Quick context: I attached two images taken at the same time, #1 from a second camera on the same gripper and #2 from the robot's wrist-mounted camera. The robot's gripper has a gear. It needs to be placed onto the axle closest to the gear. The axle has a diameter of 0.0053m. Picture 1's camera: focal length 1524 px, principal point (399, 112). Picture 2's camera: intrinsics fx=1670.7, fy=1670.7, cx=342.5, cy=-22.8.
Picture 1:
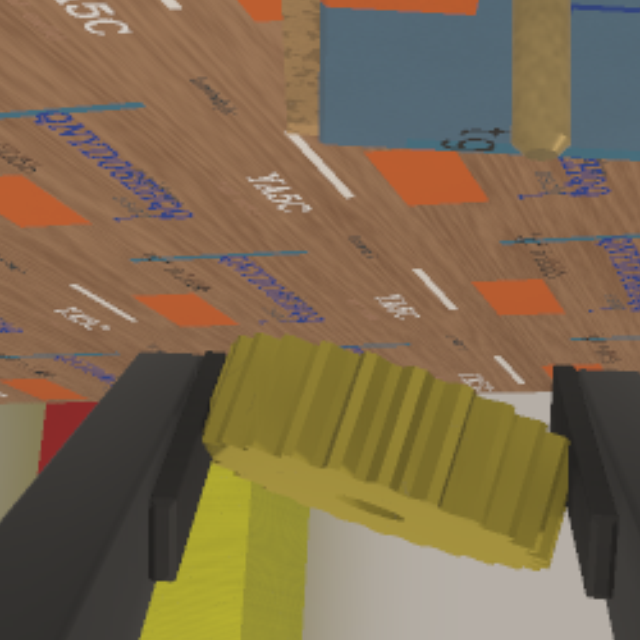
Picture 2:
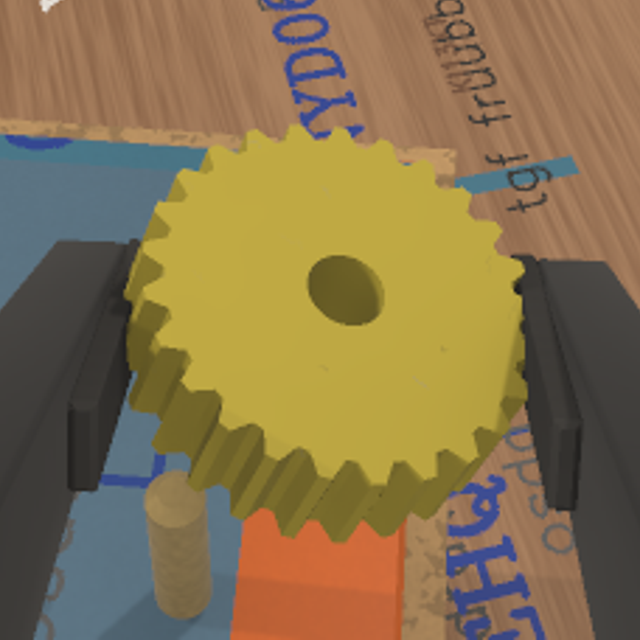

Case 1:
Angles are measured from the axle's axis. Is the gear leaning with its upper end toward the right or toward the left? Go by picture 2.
Its upper end is leaning toward the right.
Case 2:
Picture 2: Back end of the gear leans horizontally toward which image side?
Right
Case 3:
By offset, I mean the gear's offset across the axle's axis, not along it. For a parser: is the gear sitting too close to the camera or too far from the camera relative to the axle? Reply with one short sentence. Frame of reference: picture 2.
It is too close to the camera.
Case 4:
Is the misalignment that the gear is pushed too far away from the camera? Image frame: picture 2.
No
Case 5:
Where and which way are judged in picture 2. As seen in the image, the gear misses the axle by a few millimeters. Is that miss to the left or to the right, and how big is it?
To the right, 11.3 mm
